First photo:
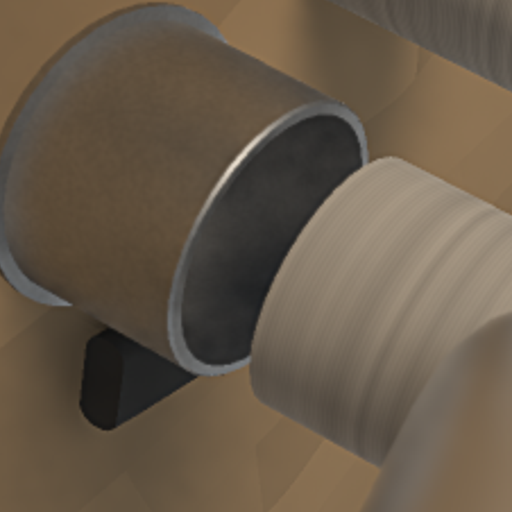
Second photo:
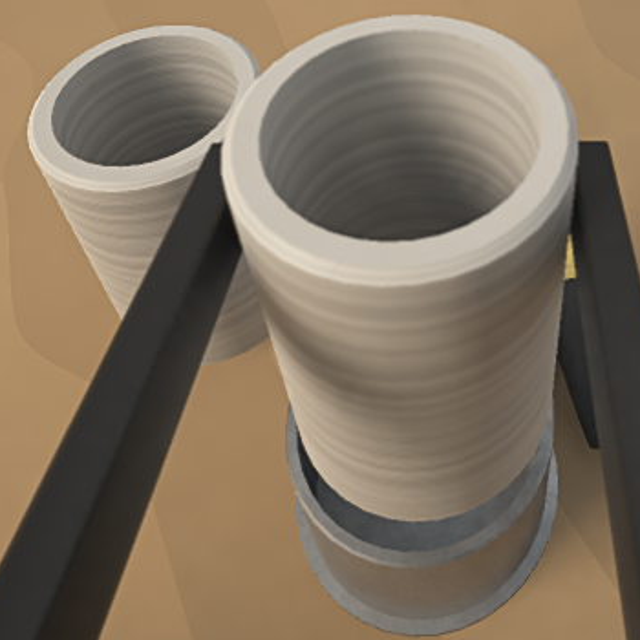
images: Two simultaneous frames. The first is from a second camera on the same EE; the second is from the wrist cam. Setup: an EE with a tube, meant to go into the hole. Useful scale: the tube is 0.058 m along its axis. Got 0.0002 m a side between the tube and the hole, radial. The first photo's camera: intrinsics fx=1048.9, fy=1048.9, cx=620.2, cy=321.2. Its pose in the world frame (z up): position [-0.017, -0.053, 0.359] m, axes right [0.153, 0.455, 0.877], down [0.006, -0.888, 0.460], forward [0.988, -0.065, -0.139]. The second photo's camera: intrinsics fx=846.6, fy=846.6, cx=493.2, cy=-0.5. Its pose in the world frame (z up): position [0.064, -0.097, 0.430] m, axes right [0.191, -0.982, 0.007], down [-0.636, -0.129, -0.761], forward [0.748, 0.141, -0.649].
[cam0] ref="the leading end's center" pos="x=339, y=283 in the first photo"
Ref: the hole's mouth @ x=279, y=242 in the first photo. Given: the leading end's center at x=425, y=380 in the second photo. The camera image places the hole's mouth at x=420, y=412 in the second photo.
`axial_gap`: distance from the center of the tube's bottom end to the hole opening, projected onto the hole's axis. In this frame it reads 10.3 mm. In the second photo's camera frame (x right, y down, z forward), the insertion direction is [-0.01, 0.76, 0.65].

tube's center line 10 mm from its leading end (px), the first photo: x=400, y=315
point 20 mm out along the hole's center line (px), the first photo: x=400, y=307
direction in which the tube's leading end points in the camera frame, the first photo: [-0.88, -0.46, 0.12]
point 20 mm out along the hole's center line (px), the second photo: x=413, y=351
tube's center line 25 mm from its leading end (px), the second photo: x=417, y=289
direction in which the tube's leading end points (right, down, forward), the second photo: [-0.01, 0.77, 0.63]
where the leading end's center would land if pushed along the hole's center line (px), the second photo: x=428, y=410
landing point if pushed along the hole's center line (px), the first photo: x=277, y=250

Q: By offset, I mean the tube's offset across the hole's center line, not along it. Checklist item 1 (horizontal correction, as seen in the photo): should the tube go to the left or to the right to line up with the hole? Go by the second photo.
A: Left

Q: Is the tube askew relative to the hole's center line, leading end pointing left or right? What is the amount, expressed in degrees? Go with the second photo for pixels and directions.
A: 0 deg

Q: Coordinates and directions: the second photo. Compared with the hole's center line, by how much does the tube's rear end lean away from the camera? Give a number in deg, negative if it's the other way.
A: 1

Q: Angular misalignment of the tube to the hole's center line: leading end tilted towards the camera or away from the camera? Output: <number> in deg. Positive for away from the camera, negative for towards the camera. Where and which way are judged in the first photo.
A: -1
